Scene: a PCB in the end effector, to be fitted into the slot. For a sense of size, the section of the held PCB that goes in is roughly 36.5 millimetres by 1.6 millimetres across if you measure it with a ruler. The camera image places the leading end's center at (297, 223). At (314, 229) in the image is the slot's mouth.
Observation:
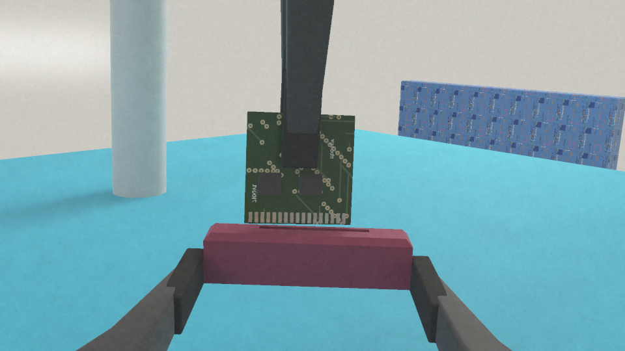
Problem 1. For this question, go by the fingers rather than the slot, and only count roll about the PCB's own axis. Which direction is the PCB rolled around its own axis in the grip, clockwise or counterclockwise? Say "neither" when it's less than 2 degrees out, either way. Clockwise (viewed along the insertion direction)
neither
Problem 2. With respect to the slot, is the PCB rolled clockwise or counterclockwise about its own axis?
counterclockwise
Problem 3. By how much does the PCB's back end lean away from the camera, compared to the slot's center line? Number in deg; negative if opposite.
10
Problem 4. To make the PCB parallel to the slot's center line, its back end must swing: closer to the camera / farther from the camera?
closer
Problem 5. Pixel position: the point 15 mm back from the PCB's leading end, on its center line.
(299, 180)
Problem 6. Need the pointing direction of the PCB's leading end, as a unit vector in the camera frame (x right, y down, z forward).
[-0.04, 1.00, 0.08]
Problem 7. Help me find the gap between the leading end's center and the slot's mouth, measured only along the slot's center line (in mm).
1.4 mm
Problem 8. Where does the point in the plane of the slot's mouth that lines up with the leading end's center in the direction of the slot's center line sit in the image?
(297, 227)
